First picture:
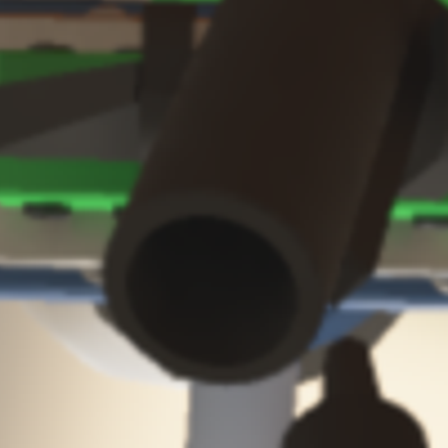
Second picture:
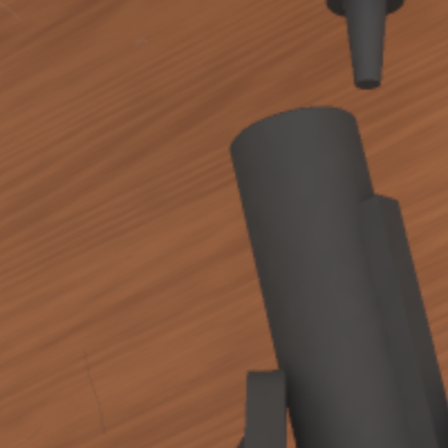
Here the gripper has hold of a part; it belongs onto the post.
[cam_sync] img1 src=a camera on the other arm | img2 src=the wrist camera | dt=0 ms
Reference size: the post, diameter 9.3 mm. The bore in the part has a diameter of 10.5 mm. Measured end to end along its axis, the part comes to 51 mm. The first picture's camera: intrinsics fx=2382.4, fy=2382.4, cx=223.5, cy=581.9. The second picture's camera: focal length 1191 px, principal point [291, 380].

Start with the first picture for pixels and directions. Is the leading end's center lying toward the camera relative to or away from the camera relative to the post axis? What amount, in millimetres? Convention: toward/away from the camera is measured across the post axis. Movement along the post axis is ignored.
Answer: 1.4 mm toward
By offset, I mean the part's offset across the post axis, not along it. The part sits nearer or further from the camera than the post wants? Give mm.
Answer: Nearer, 1.4 mm.
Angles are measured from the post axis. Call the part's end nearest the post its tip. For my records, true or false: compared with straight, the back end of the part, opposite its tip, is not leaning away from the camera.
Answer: False
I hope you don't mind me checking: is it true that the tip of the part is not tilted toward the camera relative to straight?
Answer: No
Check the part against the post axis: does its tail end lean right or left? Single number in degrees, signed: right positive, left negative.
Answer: 11
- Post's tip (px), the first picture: [348, 356]
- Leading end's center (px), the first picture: [211, 292]
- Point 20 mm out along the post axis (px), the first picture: [336, 173]
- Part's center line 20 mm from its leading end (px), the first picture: [272, 133]
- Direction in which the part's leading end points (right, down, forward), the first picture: [-0.20, 0.62, -0.76]
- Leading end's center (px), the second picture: [292, 134]
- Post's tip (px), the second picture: [367, 84]
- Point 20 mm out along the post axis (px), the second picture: [373, 271]
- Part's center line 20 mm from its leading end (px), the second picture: [335, 315]
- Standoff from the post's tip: 4.9 mm
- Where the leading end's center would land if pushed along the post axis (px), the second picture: [291, 89]
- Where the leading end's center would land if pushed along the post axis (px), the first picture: [211, 340]
